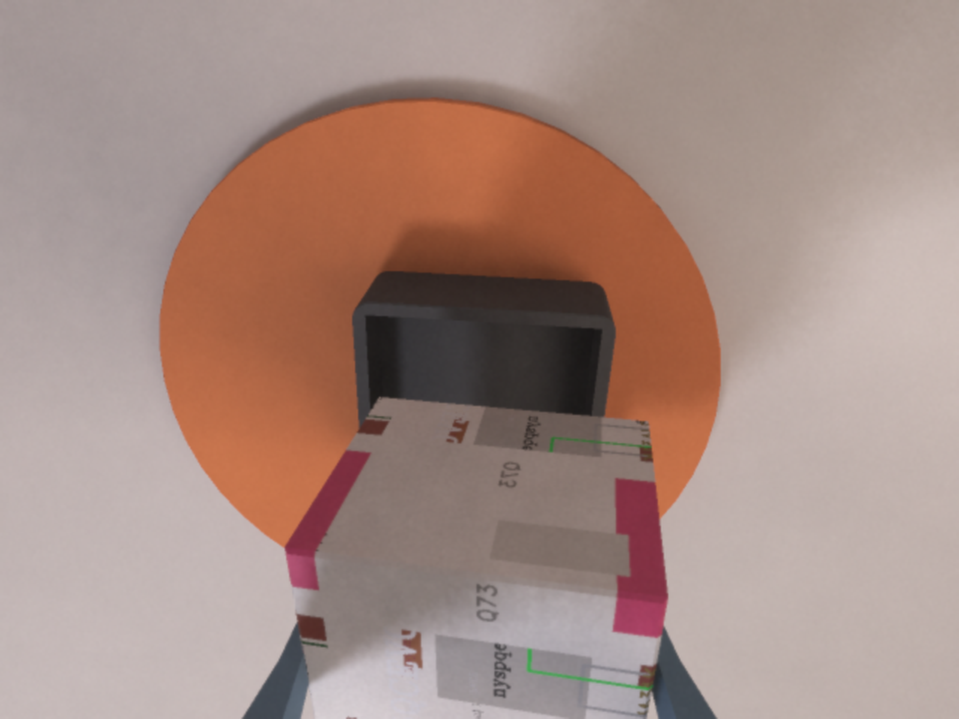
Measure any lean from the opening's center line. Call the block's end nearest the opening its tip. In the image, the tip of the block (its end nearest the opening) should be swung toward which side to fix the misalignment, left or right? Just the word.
left

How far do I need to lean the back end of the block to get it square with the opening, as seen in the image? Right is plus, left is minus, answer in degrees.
5.6°

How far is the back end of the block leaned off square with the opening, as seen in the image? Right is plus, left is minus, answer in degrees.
-5.6°

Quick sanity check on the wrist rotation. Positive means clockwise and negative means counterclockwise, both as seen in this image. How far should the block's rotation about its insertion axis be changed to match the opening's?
1.7°

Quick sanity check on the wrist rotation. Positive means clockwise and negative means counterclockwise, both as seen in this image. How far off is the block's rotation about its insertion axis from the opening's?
-1.7°

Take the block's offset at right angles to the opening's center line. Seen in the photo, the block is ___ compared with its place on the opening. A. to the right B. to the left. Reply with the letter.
A

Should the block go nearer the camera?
Yes

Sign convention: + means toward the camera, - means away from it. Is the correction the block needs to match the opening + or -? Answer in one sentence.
The correction is +.
